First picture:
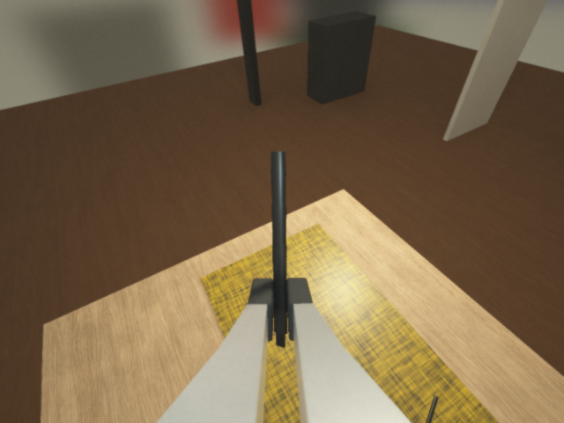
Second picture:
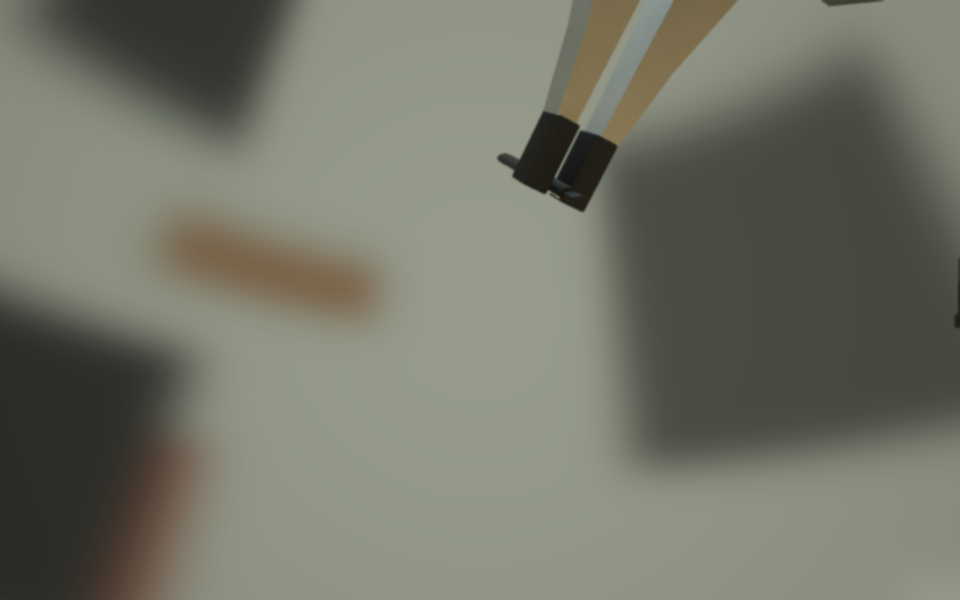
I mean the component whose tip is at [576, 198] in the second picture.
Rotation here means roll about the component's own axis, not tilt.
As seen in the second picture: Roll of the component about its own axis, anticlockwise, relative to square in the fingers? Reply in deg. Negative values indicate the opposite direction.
30
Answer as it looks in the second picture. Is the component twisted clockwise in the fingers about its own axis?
No
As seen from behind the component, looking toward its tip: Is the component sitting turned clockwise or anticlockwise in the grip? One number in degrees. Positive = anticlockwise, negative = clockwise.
-30
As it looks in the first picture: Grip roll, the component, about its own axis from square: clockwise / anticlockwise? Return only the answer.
Clockwise
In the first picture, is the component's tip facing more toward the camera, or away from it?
Away
